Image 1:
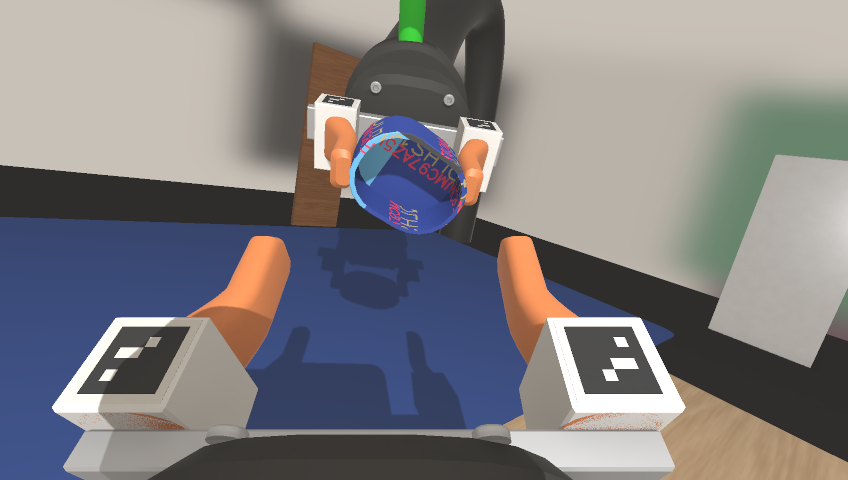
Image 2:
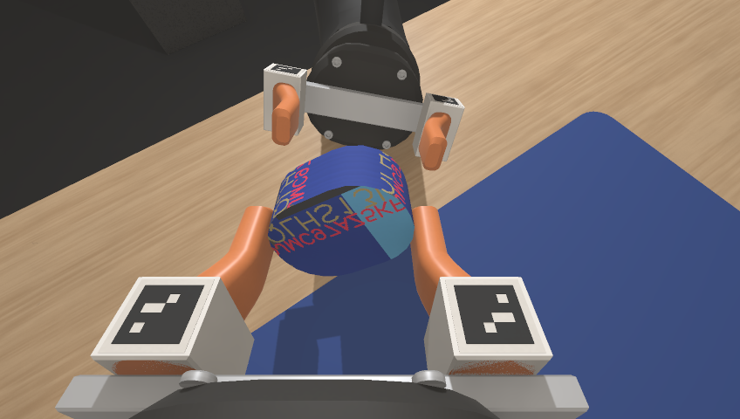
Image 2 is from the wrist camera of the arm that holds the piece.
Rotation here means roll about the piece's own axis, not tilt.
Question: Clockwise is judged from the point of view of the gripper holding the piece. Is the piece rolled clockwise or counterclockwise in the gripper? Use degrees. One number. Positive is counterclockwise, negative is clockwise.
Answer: 27
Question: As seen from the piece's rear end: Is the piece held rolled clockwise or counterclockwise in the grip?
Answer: Counterclockwise
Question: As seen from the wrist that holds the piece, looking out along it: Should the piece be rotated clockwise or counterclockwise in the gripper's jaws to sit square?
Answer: Clockwise
